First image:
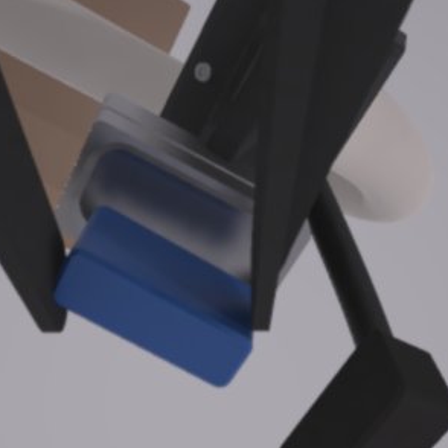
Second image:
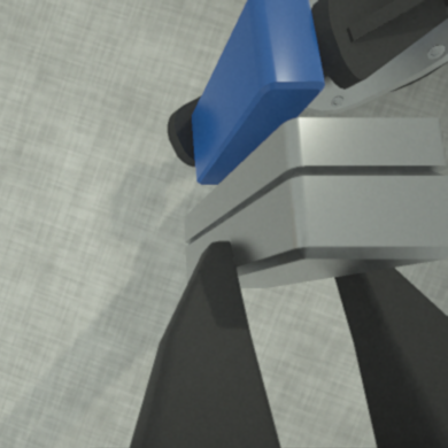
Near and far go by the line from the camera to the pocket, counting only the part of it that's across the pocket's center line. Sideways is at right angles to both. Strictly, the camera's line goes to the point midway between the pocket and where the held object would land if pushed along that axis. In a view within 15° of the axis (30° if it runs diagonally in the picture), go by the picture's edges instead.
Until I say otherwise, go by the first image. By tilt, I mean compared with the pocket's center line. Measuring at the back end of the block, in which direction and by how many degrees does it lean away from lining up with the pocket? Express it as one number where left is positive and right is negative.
+5°
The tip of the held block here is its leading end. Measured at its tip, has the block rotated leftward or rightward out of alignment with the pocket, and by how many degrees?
Rightward, 5°
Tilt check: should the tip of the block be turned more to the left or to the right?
left
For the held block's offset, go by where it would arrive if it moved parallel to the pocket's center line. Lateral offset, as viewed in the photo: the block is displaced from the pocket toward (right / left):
Left
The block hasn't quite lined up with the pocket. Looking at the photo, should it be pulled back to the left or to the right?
It should be pulled back to the right.
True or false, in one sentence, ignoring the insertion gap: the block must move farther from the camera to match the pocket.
False, it must not move farther from the camera.
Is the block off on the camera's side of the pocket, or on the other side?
the other side
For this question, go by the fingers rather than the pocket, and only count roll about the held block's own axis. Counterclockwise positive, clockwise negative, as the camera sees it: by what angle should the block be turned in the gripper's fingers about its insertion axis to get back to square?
30°
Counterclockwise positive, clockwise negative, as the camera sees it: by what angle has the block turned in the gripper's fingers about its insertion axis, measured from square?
-30°
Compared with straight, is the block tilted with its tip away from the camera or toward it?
It's tilted with its tip away from the camera.
